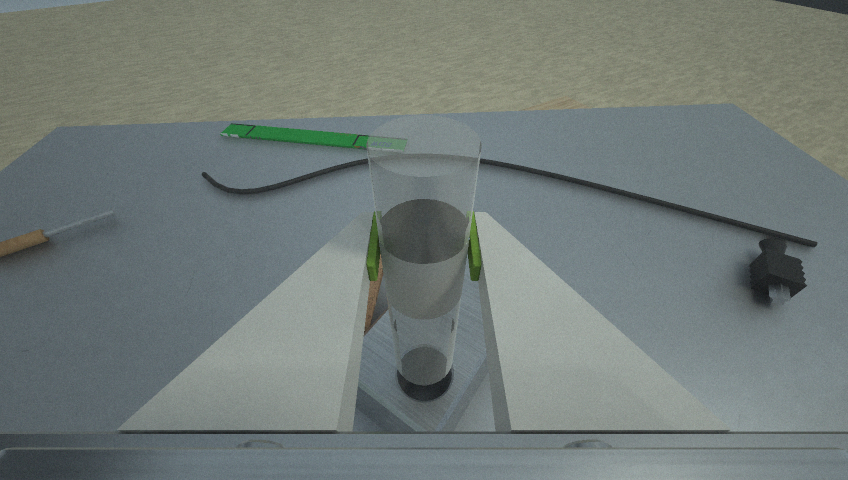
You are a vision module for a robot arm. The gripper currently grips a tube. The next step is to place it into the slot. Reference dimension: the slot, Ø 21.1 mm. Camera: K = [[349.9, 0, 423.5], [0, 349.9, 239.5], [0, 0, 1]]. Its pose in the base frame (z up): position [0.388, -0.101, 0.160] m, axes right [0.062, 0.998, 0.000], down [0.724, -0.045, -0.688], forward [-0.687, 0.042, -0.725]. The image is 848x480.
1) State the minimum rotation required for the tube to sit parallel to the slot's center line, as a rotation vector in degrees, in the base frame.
[0, 0, 0]

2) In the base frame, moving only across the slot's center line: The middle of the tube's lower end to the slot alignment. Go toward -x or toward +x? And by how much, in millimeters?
-x, 0.1 mm

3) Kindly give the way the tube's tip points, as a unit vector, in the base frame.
[0.00, 0.00, -1.00]

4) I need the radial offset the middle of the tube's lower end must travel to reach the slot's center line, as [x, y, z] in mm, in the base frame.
[-0.1, 0.2, 0.0]

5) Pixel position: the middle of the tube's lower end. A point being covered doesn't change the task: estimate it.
[424, 357]

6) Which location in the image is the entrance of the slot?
[424, 371]

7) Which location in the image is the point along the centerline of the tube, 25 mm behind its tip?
[424, 321]

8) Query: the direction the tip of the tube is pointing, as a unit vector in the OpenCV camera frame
[0.00, 0.69, 0.73]

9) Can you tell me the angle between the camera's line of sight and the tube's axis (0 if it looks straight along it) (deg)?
25°

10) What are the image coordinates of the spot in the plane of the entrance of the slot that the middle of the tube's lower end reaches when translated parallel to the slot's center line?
[424, 371]

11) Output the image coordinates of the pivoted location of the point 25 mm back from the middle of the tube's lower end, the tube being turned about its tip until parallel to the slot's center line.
[423, 321]

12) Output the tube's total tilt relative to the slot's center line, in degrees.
0°
